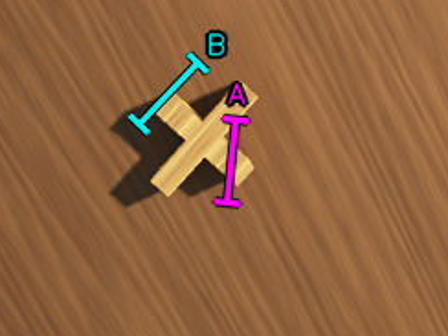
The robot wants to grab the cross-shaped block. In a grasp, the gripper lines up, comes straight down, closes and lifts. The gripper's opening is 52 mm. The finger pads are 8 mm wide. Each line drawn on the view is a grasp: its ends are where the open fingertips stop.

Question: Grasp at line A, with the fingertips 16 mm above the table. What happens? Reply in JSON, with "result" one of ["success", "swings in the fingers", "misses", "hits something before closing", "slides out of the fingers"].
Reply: {"result": "hits something before closing"}
